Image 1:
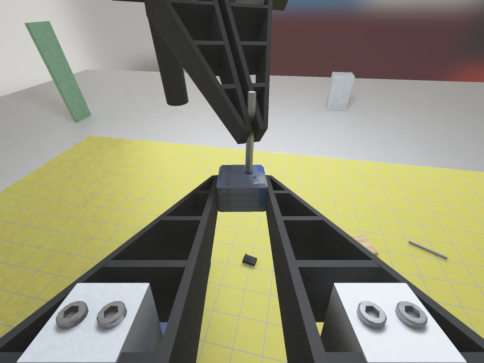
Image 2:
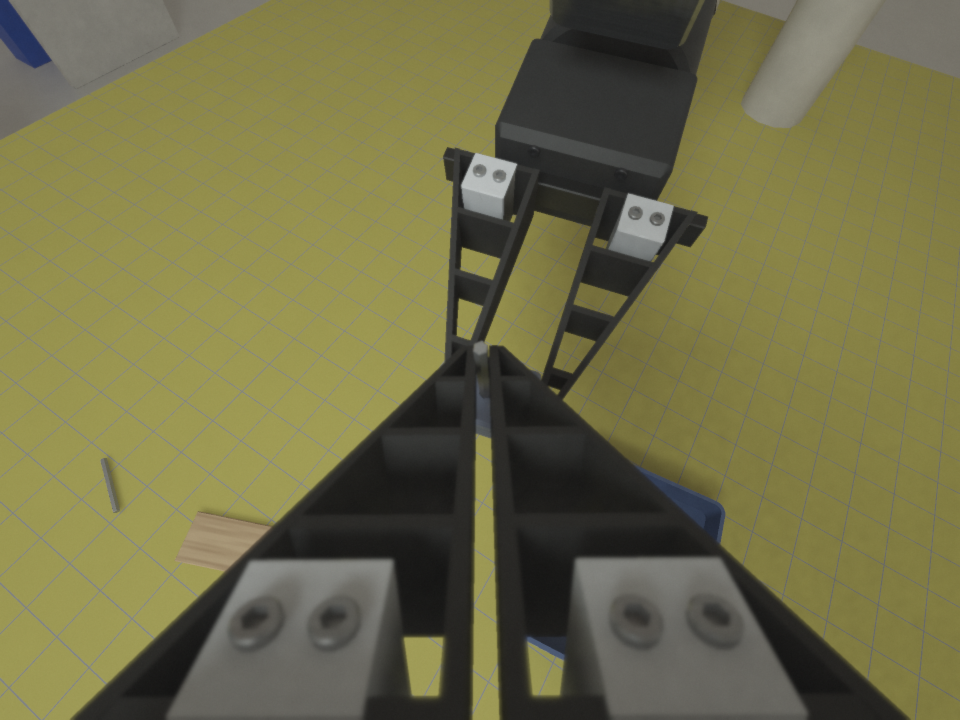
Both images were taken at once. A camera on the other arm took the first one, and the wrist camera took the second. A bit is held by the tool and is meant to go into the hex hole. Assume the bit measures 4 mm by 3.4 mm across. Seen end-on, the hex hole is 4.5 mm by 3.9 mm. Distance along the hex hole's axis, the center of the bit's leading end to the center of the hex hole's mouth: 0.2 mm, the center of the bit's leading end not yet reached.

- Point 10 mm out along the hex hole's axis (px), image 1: (248, 154)
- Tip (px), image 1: (248, 171)
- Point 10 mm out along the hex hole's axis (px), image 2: (485, 382)
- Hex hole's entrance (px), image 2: (485, 392)
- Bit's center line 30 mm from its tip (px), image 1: (251, 114)
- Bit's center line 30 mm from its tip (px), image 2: (482, 361)

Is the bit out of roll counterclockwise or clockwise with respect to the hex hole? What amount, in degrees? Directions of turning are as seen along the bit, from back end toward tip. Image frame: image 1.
Counterclockwise, 11 deg
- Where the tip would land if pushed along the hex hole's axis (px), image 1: (248, 172)

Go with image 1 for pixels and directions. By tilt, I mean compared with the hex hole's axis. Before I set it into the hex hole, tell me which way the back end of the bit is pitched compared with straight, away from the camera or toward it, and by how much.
Away from the camera by 2°
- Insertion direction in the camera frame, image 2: [0.01, 0.37, 0.93]
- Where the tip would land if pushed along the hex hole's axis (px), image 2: (485, 393)
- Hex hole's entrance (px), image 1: (248, 172)
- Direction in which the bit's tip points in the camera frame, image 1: [-0.02, 0.88, 0.48]
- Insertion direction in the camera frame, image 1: [0.00, 0.87, 0.50]
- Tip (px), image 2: (485, 392)

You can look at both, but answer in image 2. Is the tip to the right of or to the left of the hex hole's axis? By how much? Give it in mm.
0.0 mm

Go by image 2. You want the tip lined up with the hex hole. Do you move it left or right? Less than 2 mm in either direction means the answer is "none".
none
